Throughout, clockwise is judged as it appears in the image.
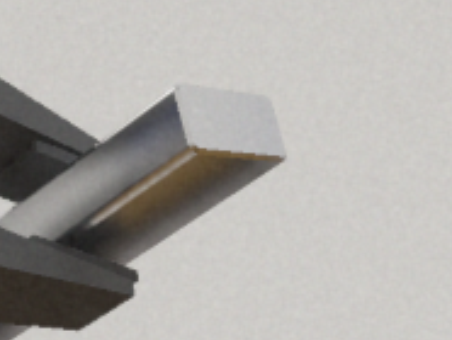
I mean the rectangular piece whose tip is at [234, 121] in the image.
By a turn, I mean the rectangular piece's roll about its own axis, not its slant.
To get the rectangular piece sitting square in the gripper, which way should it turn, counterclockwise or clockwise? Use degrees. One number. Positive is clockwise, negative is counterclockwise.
+16
